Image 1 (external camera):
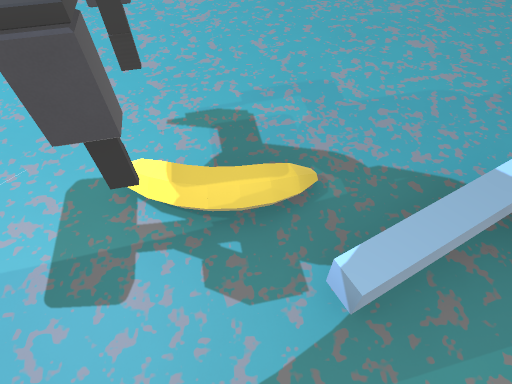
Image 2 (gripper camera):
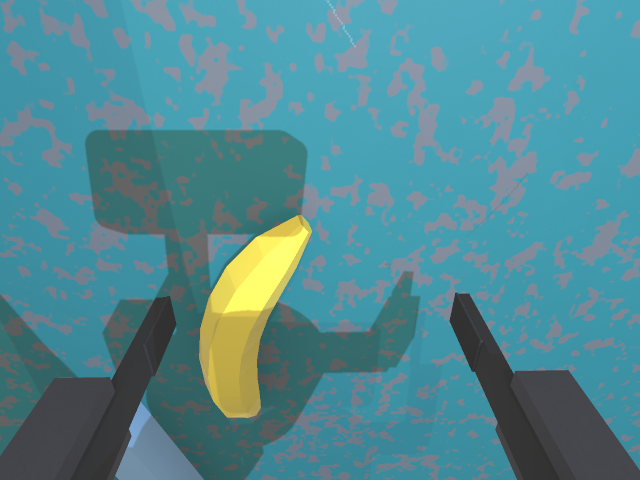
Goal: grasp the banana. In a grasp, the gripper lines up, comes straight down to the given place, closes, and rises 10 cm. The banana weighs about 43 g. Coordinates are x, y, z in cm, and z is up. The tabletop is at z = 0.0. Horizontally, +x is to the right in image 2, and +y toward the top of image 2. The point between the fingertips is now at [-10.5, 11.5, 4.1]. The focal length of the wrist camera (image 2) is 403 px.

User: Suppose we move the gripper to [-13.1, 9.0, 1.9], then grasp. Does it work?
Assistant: No.

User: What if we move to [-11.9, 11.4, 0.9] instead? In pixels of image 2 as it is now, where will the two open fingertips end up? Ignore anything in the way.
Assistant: [163, 261] and [395, 258]
